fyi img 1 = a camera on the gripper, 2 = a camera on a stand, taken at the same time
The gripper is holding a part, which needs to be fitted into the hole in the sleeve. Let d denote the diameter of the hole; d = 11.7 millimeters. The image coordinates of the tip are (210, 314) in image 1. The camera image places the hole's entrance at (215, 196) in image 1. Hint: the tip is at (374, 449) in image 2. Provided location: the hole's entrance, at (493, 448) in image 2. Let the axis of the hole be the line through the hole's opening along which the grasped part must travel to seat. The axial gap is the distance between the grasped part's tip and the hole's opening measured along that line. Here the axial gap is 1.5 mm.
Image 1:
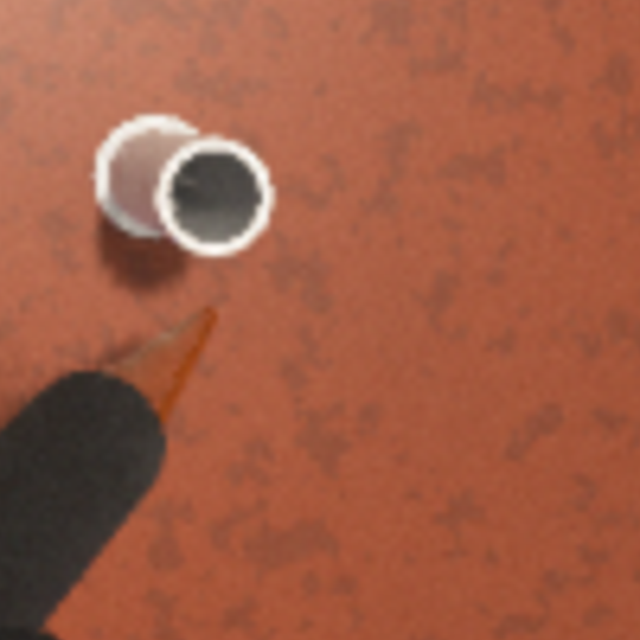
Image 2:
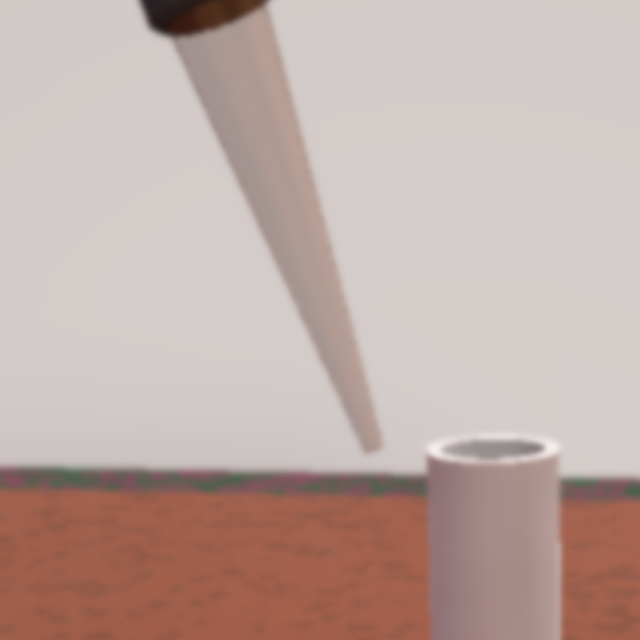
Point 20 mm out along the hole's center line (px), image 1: (246, 207)
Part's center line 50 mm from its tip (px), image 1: (94, 441)
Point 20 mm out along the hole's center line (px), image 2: (490, 263)
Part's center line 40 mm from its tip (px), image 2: (245, 94)
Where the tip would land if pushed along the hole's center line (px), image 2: (374, 463)
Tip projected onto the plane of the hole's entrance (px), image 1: (208, 312)
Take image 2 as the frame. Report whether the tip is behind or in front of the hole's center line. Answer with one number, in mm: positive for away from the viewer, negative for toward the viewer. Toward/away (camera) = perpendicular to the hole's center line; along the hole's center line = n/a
-6.6
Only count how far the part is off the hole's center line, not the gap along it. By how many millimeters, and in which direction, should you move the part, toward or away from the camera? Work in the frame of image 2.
6.6 mm away from the camera
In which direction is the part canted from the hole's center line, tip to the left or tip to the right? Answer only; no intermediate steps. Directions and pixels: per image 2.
Right
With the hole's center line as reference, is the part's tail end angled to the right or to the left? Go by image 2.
Left
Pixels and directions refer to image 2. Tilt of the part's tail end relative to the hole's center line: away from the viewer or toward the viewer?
Away
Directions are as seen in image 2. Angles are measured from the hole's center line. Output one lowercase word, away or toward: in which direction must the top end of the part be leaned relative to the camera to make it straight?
toward
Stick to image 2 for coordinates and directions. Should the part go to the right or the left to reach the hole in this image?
The right
